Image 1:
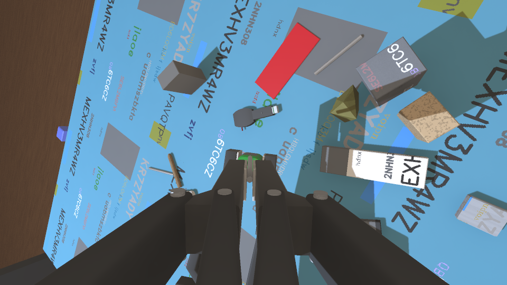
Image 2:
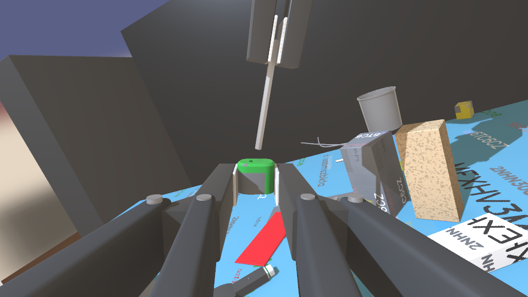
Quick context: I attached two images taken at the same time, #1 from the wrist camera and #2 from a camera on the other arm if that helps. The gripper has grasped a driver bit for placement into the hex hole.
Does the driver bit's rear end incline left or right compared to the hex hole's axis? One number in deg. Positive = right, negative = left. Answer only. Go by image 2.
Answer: 9
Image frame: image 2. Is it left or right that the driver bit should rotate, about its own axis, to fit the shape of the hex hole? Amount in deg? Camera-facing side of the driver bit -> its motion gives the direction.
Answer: Unclear from this view: somewhere between 26° left and 25° right. I'd look again from closer, or from another side.
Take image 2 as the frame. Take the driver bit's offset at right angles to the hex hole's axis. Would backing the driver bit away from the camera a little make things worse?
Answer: Yes
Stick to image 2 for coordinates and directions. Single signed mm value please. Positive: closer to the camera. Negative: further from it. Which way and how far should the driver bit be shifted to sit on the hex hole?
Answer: 6
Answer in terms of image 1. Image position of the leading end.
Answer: (250, 157)
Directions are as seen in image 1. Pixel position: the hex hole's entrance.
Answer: (246, 163)
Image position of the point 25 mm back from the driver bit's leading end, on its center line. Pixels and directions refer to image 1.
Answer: (249, 165)
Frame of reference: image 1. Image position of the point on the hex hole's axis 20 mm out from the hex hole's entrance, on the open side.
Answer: (241, 169)
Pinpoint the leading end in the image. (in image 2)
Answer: (258, 149)
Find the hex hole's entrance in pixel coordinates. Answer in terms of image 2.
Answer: (252, 161)
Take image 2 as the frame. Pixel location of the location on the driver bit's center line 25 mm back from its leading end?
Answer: (265, 102)
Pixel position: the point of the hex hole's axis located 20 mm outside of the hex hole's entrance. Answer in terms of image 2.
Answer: (252, 122)
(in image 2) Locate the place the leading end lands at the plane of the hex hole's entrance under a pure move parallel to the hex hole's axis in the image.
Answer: (257, 158)
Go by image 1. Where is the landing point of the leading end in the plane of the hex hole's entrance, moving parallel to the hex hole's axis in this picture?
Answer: (251, 156)
